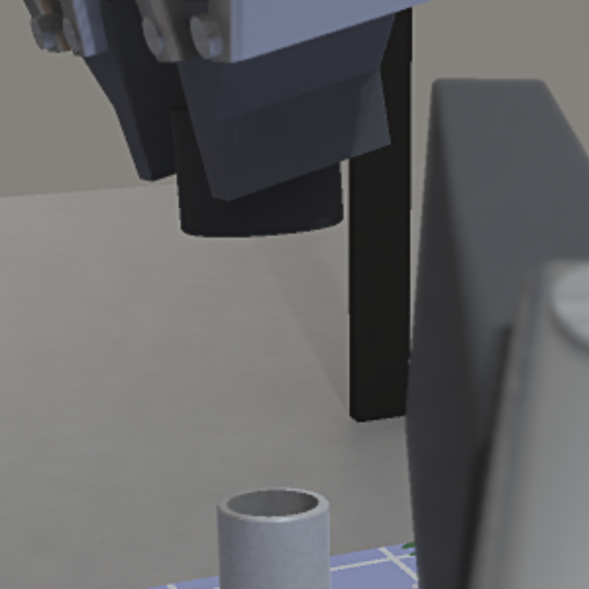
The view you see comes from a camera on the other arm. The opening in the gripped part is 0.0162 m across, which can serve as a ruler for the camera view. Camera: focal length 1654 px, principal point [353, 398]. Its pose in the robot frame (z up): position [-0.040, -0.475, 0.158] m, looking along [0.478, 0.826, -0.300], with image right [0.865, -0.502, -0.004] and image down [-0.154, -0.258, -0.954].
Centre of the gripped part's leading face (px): [262, 225]
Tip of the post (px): [272, 503]
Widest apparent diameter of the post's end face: 112 px
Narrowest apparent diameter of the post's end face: 32 px
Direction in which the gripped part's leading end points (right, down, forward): [0.06, 0.97, 0.23]
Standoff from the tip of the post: 37 mm
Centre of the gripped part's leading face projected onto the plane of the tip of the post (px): [270, 501]

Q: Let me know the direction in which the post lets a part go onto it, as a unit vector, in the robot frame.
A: [-0.03, -0.07, -1.00]

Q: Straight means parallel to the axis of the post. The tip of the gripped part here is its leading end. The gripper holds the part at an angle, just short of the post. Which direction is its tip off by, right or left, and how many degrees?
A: Right, 3 degrees

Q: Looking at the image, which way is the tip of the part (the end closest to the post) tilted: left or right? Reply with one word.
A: right

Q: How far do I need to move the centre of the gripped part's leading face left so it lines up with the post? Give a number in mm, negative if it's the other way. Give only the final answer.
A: 0

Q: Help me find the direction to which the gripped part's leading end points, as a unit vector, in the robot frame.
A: [0.01, -0.09, -1.00]

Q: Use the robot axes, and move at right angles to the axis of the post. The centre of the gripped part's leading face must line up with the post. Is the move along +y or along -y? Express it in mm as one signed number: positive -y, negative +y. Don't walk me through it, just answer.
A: 1

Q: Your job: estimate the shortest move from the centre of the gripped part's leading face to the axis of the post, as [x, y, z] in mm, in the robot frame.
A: [0.0, -0.9, 0.1]
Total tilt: 3 deg
